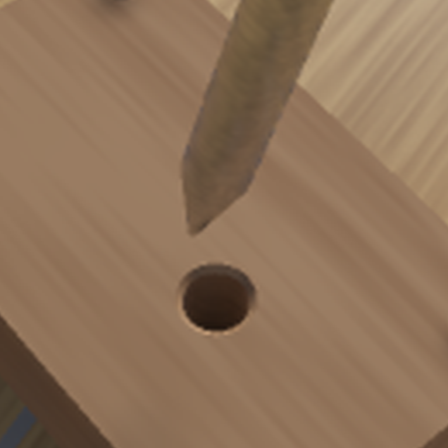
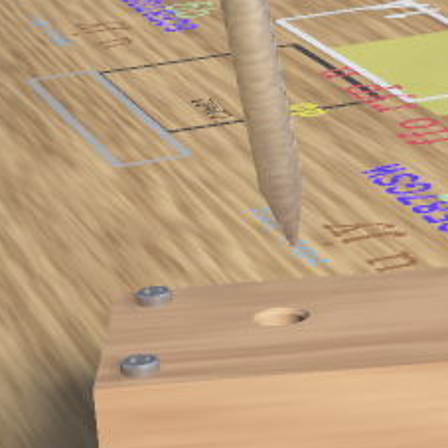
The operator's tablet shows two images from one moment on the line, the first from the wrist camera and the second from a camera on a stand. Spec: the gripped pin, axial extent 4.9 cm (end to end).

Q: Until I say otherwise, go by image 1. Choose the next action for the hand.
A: Swing the gripped pin's tail end 11° left and 2° toward the camera, pivoting on its leading end. Move the gripped pin 2.4 mm right and 1.2 mm toward the camera. Then slide it straight in.
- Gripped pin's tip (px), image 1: (193, 232)
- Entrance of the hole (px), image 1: (216, 298)
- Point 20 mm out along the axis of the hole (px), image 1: (225, 172)
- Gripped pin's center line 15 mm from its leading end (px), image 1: (235, 123)
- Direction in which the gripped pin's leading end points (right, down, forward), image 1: [-0.34, 0.38, 0.86]
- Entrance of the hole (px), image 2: (280, 316)
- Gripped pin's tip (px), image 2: (293, 245)
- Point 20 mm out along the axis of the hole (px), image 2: (268, 169)
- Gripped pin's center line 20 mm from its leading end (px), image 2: (265, 107)
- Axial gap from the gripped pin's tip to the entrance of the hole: 9.3 mm
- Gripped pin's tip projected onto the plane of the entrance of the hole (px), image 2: (299, 312)
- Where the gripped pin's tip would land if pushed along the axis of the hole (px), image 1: (191, 286)
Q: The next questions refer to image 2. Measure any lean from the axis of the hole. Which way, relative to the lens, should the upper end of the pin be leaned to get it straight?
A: Away from the lens
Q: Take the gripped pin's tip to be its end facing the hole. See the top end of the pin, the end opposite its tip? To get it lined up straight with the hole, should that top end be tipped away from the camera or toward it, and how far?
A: Away from the camera, 9 degrees.
